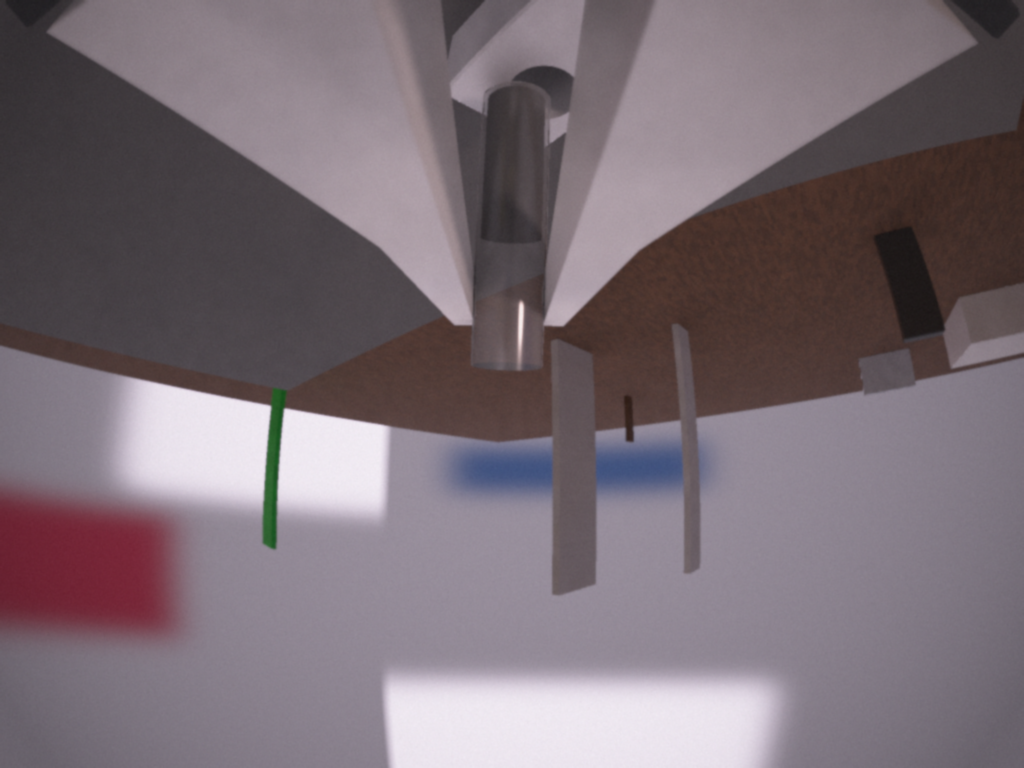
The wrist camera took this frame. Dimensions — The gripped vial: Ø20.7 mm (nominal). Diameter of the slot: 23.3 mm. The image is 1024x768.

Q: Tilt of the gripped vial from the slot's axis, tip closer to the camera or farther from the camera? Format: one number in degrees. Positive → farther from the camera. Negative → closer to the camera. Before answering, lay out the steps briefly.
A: If it were straight, the gripped vial would be seen about 38° from end-on
It's seen about 61° from end-on
Its back end leans 61 - 38 = 23° farther from the camera, so its tip points closer to the camera
Final answer: -23
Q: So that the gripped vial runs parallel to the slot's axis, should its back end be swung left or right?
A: right
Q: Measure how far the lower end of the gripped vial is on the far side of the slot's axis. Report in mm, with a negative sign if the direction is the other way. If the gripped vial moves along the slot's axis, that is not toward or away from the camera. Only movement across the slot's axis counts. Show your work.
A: Tip at (516, 95), slot at (543, 93)
Gap along the axis ≈ 4.8 mm
Pushed straight in, it lands at (516, 87)
Its miss has a component of 6.9 px closer to the camera
Scale that way ≈ 2.34 px/mm
Offset = 6.9 / 2.34 = 2.9 mm
Final answer: -2.9
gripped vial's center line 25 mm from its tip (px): (513, 166)
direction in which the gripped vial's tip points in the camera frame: [0.04, -0.99, -0.15]
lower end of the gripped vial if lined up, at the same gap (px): (544, 102)
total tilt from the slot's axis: 23°
